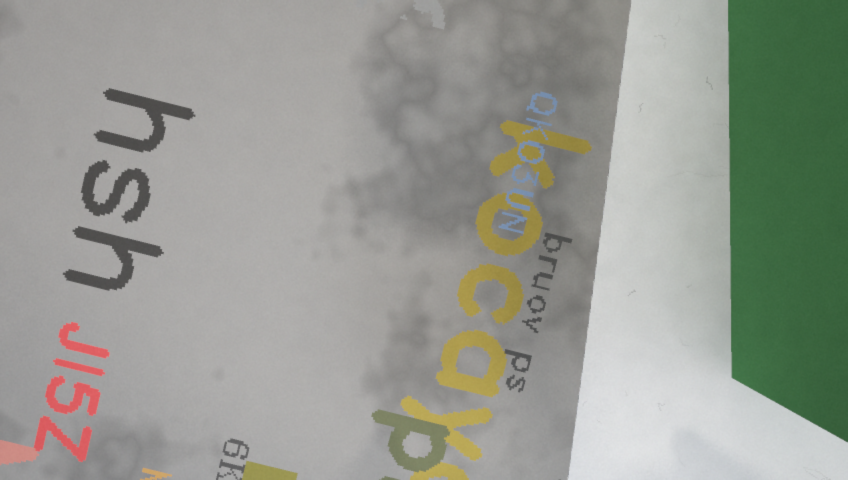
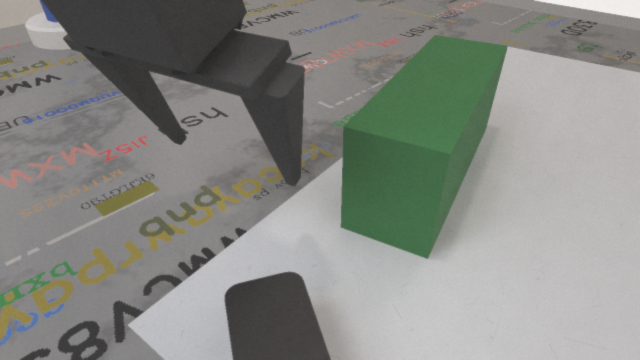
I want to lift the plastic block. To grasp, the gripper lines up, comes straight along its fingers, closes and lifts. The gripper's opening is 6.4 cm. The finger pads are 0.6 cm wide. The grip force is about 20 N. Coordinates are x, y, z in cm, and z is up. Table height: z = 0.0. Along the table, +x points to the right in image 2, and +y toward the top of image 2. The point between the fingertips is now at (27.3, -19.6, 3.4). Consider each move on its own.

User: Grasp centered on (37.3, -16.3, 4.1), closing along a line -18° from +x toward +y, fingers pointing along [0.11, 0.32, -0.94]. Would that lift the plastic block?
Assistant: Yes.

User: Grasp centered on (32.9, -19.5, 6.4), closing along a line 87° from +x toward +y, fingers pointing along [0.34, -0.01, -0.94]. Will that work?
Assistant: No

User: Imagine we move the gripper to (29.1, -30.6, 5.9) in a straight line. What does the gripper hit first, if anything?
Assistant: Nothing

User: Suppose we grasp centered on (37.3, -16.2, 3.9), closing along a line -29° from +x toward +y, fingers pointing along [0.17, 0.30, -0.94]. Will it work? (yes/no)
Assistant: yes

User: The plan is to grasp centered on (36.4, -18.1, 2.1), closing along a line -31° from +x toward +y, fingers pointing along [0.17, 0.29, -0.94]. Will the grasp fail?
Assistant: No

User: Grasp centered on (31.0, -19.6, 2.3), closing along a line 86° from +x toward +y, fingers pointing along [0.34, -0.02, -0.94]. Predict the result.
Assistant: The fingers miss it, and close on air.

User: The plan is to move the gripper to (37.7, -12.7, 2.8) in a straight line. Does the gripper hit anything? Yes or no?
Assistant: Yes

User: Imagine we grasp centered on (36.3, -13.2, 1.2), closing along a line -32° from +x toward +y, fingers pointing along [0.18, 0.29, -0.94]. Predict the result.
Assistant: A finger hits the plastic block on the way in.

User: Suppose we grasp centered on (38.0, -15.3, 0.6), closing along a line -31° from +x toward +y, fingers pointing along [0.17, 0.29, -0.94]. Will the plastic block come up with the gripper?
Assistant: Yes

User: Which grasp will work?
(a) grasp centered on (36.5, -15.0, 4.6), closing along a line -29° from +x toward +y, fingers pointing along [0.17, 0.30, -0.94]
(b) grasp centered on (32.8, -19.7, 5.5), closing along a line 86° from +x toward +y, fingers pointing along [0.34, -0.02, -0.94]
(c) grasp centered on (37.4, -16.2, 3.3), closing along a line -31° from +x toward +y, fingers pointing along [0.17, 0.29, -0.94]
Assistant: (c)
